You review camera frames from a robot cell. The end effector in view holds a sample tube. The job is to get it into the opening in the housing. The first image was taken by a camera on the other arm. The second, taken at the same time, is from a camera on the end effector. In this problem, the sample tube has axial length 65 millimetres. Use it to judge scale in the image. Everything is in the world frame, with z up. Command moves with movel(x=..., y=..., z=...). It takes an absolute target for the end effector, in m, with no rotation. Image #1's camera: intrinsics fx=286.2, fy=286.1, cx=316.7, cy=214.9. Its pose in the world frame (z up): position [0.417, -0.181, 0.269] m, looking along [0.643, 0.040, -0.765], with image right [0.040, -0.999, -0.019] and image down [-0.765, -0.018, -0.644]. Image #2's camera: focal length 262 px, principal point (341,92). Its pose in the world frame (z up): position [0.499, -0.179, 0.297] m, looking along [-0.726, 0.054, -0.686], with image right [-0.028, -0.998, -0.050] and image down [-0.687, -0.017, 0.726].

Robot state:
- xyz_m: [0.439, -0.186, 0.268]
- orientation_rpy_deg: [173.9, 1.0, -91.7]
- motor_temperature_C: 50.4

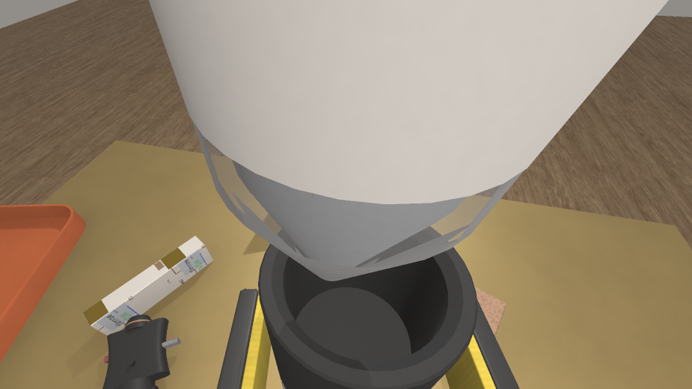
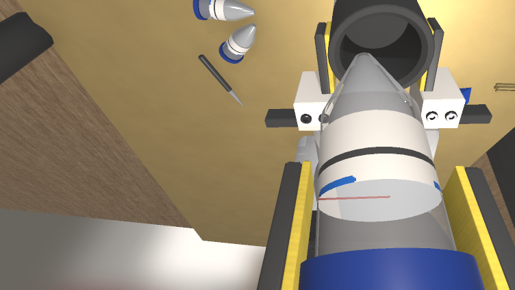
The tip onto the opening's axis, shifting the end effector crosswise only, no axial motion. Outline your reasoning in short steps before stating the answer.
Now at [0.439, -0.186, 0.268]
Move by [0.000, -0.006, 0.000]
x: 0.439 + 0.000 = 0.439
y: -0.186 - 0.006 = -0.192
z: 0.268 + 0.000 = 0.268
Answer: movel(x=0.439, y=-0.192, z=0.268)
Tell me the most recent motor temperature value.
50.4 C
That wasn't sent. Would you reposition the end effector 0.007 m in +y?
movel(x=0.439, y=-0.179, z=0.268)
